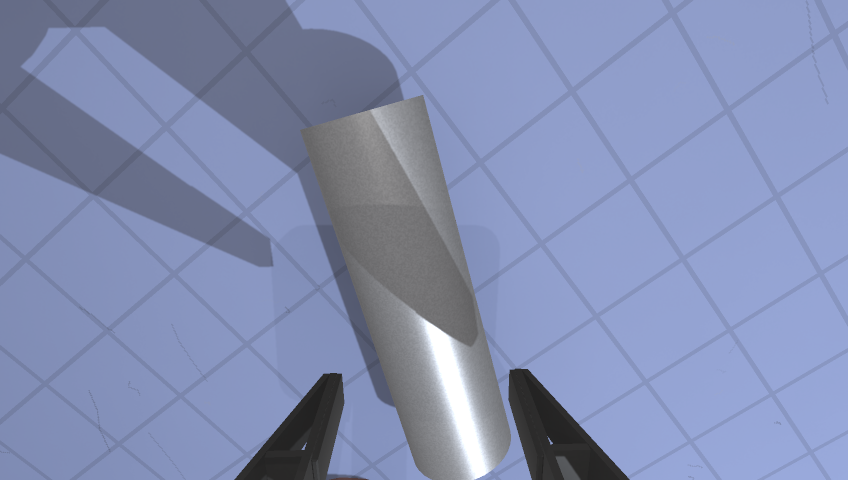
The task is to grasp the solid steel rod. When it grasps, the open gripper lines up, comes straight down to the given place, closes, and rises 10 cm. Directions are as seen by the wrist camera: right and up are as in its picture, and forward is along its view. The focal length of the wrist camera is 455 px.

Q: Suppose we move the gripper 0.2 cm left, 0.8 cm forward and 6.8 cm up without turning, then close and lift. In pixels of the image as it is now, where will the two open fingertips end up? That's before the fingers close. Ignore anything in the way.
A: (342, 133) and (497, 130)

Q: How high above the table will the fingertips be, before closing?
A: 1.5 cm

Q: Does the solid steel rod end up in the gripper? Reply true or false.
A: false
